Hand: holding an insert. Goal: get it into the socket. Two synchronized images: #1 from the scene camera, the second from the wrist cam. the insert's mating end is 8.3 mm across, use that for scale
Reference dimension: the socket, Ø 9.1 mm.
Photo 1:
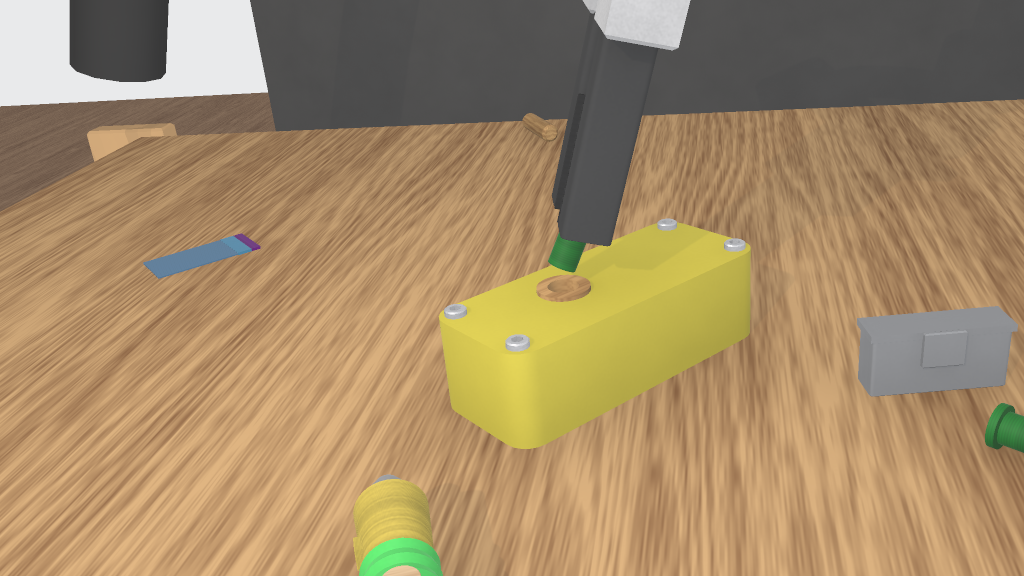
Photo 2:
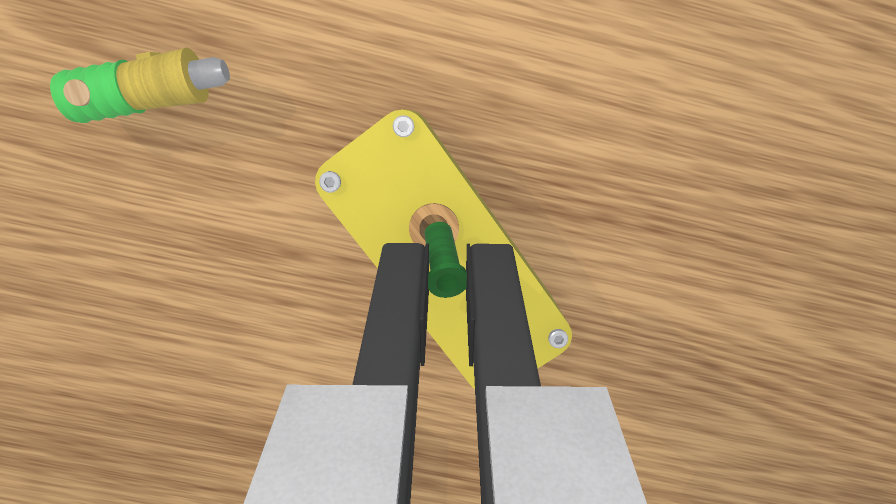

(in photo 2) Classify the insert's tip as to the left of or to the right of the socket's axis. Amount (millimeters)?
Right, 1.3 mm
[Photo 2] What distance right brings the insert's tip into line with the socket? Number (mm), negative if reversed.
-1.3
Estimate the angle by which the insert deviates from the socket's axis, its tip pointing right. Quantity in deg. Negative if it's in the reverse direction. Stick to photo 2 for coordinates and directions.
-7
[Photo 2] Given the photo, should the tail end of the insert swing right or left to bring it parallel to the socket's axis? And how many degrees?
Left, 7 degrees
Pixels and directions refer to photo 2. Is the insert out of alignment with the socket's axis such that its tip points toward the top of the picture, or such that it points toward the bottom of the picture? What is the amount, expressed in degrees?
Up, 26 degrees
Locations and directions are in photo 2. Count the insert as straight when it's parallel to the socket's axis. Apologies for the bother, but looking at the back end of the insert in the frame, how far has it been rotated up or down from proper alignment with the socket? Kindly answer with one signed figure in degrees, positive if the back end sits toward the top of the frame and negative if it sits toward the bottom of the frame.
-26°
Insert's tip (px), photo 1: [561, 266]
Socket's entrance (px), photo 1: [563, 285]
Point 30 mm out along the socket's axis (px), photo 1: [555, 185]
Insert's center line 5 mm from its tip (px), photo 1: [567, 250]
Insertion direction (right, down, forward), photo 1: [0.09, 0.91, 0.41]
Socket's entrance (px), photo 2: [434, 228]
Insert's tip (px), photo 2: [438, 232]
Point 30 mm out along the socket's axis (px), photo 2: [432, 254]
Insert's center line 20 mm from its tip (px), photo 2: [447, 278]
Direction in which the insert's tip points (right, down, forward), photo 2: [-0.14, -0.65, 0.75]
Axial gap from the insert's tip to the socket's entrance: 5.5 mm
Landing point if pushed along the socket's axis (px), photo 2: [438, 228]
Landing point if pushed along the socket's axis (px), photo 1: [562, 283]
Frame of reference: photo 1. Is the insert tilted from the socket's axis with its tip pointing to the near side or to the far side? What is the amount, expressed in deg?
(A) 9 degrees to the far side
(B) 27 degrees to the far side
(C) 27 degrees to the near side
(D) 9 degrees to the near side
D
